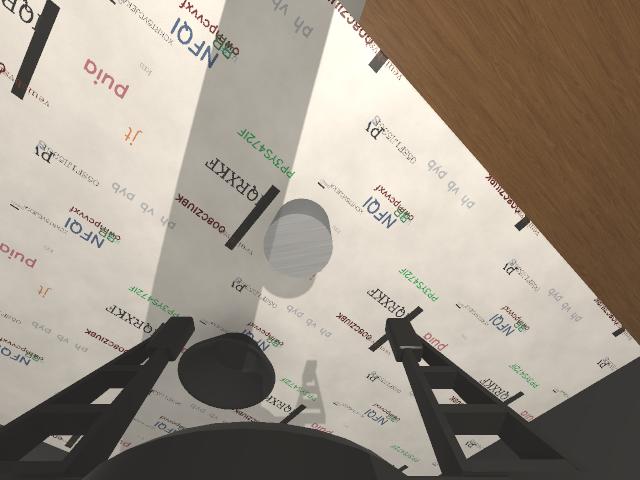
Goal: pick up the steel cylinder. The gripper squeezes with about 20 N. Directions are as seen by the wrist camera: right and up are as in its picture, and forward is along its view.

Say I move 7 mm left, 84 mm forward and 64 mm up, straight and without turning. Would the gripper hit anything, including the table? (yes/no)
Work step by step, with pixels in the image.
Path of the gripper's tip: (290, 323) to (294, 201)
Height above the table: 151 mm to 50 mm
Nothing is in the way.
Answer: no

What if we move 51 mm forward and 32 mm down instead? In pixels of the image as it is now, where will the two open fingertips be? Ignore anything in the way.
(235, 347) and (364, 347)

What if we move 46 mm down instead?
(194, 435) and (385, 435)
